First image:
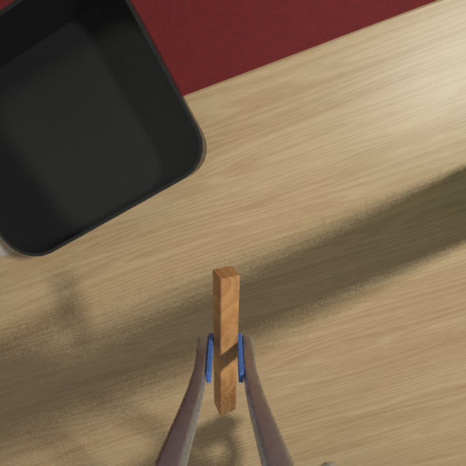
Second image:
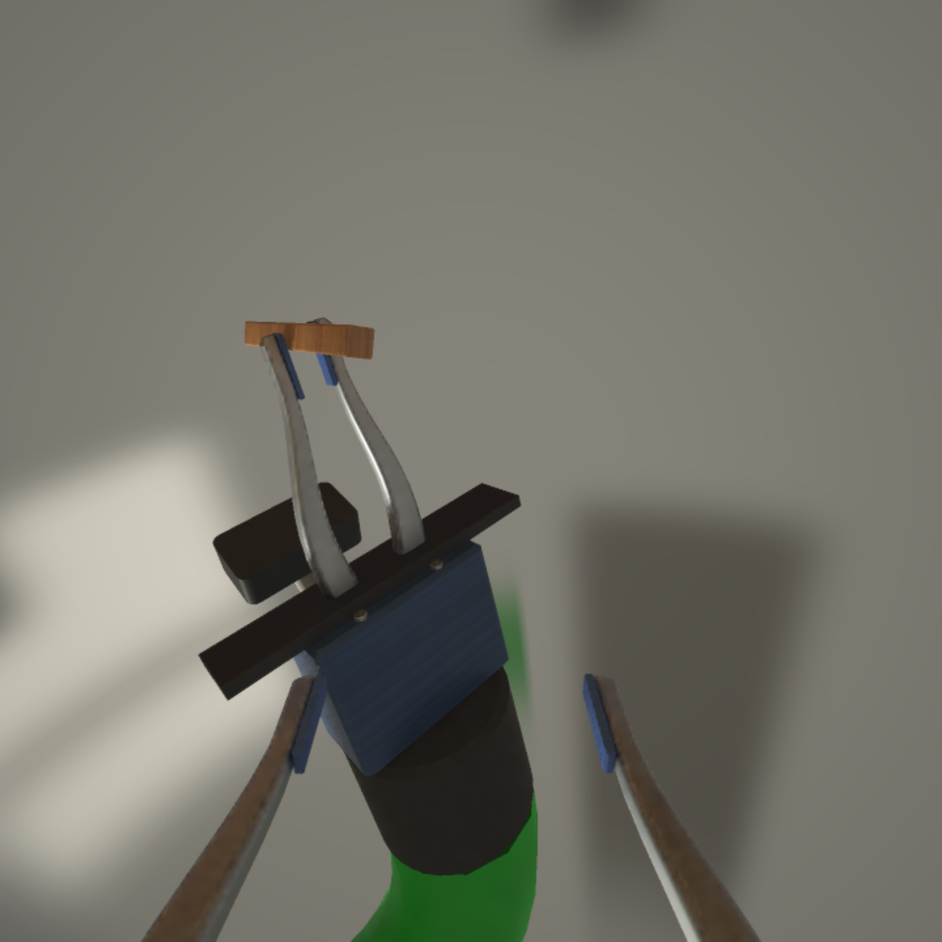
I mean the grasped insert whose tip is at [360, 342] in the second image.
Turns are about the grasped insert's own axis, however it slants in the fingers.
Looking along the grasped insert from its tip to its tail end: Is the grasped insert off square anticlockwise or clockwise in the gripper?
Clockwise

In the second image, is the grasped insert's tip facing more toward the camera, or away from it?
Toward

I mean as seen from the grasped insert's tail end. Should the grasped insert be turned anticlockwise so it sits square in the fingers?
No
